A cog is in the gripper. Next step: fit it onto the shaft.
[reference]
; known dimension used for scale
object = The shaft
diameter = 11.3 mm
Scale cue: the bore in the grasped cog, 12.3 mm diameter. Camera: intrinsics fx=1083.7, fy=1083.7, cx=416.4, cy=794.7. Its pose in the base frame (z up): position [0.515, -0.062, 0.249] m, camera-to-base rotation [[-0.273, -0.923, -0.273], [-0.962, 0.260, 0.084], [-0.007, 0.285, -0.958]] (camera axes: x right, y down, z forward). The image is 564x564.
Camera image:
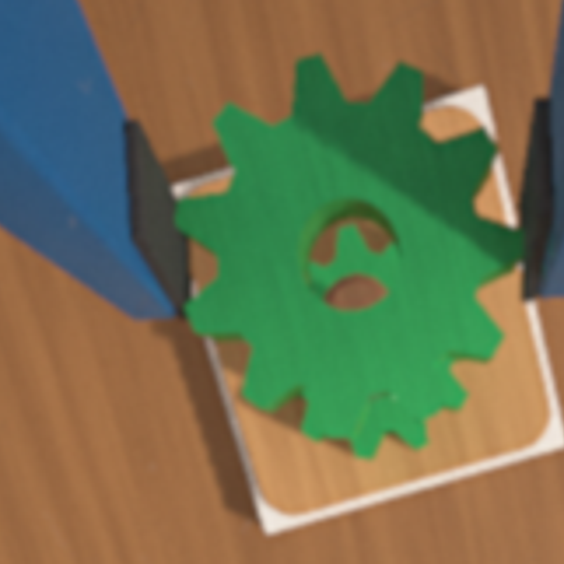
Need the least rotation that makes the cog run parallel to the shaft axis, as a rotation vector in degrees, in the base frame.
[0, 2, 0]

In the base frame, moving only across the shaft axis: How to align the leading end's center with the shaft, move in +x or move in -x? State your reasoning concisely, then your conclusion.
Move right ≈ -1.1 mm, along [-0.27, -0.96, 0.00]
Move down in the image ≈ 2.2 mm, along [-0.96, 0.27, 0.00]
x: -1.1 × -0.27 + 2.2 × -0.96 = -1.8 mm
So: -x

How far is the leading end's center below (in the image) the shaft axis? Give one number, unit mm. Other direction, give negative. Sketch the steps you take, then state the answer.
Leading end at [355, 270], shaft at [357, 312]
Gap along the axis ≈ 22.6 mm
Pushed straight on, it lands at [364, 297]
Its miss has a component of 15.6 px up in the image
Scale that way ≈ 7.14 px/mm
Offset = 15.6 / 7.14 = 2.2 mm
So: -2.2

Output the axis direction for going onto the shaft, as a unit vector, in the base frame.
[0.00, 0.00, -1.00]

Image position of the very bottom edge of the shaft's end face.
[357, 343]

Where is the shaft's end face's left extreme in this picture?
[329, 313]

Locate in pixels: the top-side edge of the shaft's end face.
[356, 282]

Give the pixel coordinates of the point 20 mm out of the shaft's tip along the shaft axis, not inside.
[348, 292]

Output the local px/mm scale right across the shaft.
6.5

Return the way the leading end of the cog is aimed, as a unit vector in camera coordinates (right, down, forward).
[0.00, -0.32, 0.95]

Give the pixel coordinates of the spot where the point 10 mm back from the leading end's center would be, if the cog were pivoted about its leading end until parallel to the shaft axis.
[350, 256]

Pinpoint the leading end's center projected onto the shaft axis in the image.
[347, 288]
